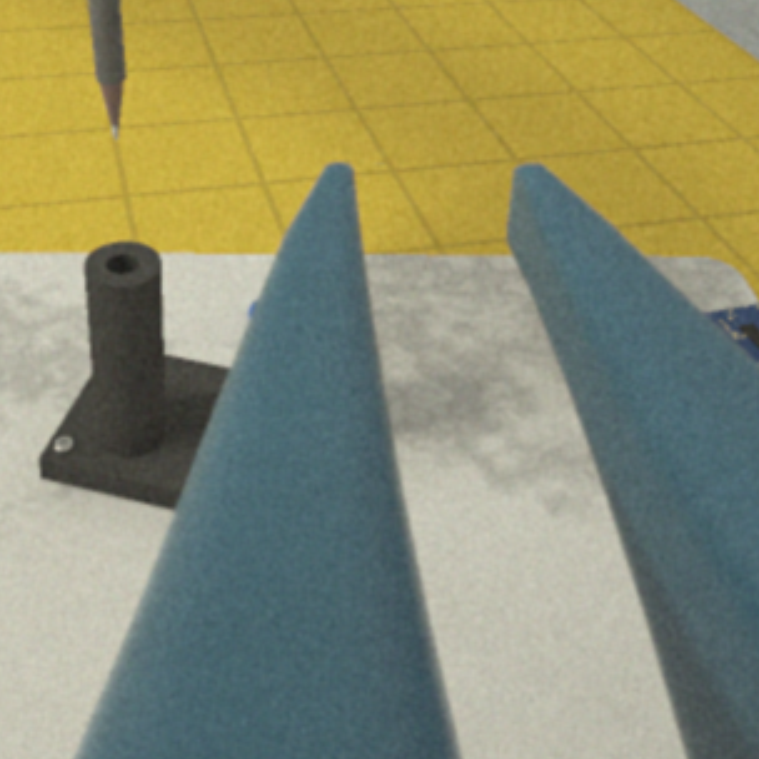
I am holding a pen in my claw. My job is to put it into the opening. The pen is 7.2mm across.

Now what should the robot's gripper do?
It's lined up and straight, so push it straight in.
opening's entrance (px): (122, 263)
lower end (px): (116, 138)
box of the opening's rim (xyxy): [106, 253, 139, 273]
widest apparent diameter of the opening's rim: 33 px
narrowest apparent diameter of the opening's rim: 19 px
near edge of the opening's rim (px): (123, 273)
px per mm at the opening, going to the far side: 2.3
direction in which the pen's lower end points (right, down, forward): [-0.01, 0.85, 0.53]
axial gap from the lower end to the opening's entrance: 37.4 mm
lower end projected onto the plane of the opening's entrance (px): (122, 263)
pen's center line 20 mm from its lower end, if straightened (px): (112, 64)
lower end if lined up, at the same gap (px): (116, 138)
